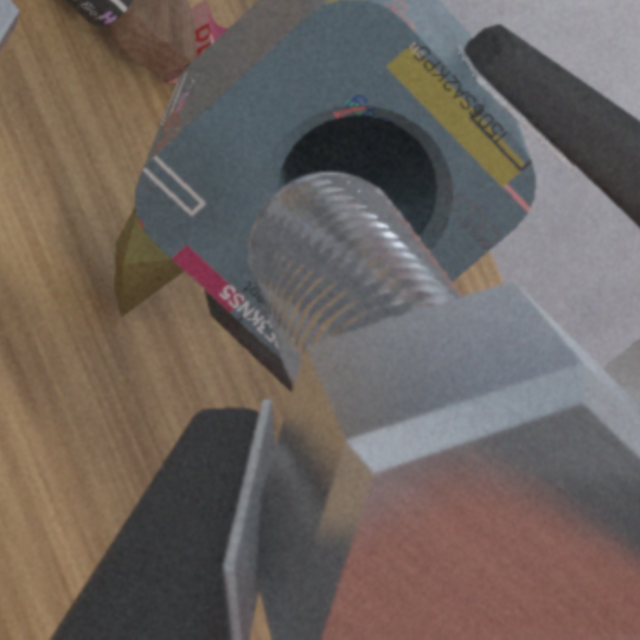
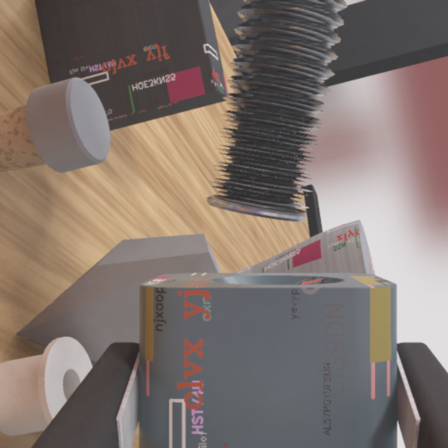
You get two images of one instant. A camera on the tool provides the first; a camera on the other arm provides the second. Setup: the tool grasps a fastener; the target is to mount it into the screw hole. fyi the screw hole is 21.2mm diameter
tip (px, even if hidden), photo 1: (325, 244)
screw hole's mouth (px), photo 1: (358, 196)
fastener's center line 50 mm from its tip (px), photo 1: (422, 422)
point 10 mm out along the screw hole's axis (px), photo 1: (358, 224)
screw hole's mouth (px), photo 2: (277, 279)
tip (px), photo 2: (255, 212)
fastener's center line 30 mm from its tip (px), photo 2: (284, 54)
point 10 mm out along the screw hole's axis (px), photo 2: (277, 226)
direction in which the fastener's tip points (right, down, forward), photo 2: [-0.18, 0.98, 0.08]
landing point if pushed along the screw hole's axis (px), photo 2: (255, 279)
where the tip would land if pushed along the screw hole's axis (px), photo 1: (326, 207)
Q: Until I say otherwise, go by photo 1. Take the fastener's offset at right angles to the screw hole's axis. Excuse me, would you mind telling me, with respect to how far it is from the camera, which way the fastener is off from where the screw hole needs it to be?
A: Too far from the camera
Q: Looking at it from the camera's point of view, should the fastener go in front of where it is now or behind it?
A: front
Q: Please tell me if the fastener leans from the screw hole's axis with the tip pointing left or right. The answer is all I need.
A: left
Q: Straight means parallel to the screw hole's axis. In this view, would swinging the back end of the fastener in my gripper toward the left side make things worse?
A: No
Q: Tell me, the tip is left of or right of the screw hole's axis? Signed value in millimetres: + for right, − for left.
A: -4.1
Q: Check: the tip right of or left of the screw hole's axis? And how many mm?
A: left, 4.1 mm
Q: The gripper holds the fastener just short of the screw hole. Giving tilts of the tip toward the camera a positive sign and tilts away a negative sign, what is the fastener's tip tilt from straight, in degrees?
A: -3°
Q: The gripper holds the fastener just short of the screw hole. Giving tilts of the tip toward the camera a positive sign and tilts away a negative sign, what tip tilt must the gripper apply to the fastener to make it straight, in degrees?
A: +3°
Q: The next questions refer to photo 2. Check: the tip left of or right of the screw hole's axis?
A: left
